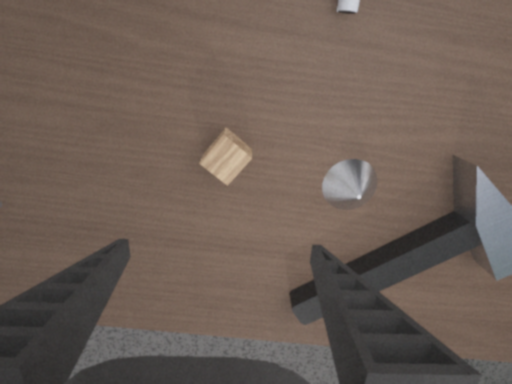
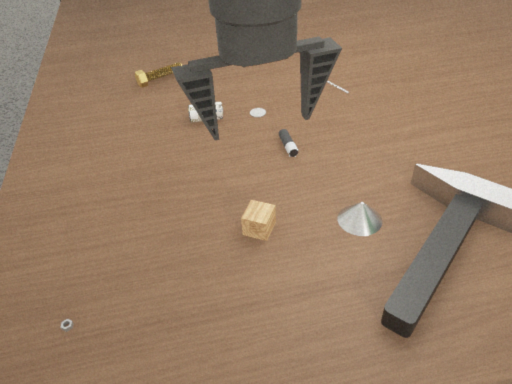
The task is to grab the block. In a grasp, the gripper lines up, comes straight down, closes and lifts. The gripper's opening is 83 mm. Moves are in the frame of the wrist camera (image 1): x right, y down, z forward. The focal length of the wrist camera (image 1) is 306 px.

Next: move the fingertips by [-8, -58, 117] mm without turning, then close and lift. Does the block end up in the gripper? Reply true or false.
true

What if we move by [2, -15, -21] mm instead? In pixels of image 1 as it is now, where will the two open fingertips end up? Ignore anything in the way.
[111, 218] and [324, 225]
